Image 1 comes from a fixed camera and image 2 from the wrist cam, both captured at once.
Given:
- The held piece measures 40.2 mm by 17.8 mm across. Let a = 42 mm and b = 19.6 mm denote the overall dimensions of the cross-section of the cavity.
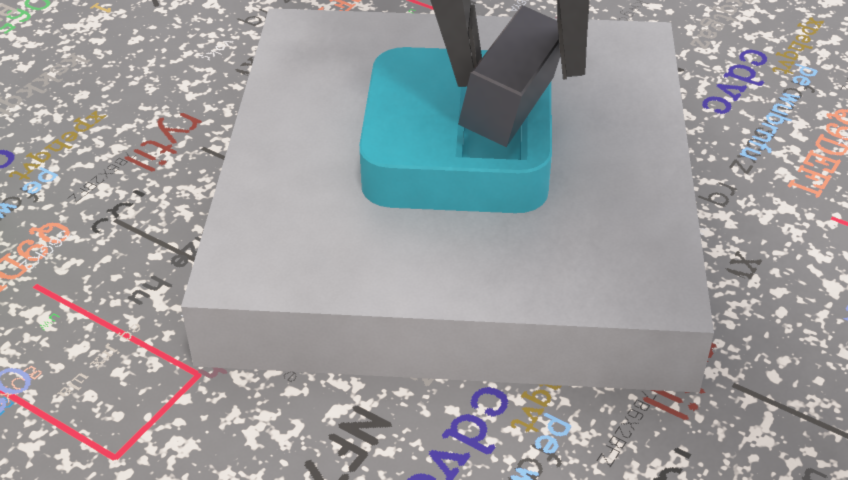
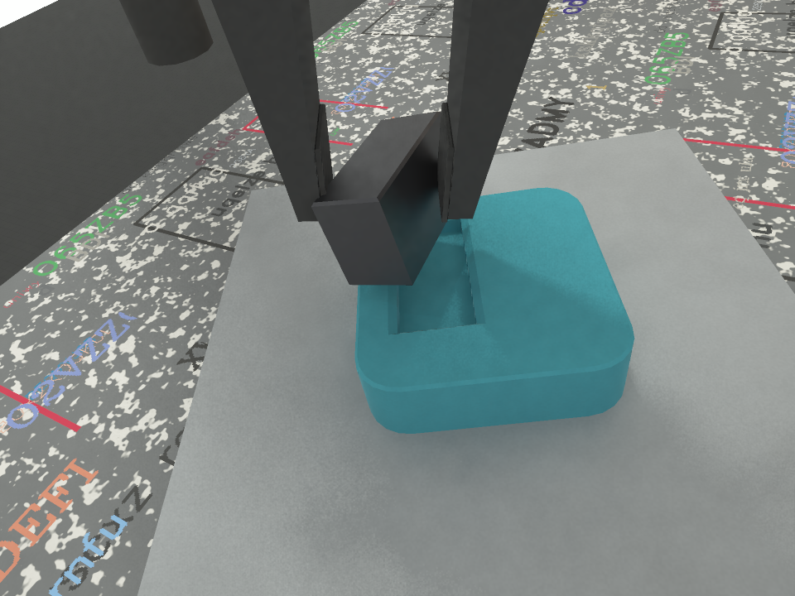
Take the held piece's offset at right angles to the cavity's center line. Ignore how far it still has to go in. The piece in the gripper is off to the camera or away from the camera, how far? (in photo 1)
To the camera, 3.0 mm.

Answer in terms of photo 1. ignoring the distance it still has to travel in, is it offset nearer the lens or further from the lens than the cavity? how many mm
nearer the lens, 3.0 mm

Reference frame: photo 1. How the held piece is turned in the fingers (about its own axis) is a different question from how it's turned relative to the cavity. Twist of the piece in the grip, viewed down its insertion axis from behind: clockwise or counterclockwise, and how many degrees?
Clockwise 25°

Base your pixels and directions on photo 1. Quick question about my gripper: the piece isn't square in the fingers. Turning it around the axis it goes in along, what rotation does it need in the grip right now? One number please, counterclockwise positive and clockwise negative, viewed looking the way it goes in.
25°

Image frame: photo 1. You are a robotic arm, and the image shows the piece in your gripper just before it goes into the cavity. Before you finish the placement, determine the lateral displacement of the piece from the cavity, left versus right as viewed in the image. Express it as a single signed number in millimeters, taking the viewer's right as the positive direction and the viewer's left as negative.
+4.3 mm

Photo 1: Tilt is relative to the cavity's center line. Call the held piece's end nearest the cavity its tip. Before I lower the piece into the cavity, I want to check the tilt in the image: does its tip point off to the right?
No

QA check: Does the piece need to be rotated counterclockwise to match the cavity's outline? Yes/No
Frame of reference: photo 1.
Yes

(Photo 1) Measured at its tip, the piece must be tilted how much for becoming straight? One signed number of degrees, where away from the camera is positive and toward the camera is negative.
-6°

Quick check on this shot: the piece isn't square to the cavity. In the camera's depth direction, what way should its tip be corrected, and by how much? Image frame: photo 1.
Toward the camera, 6°

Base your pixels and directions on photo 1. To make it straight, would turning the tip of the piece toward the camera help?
Yes
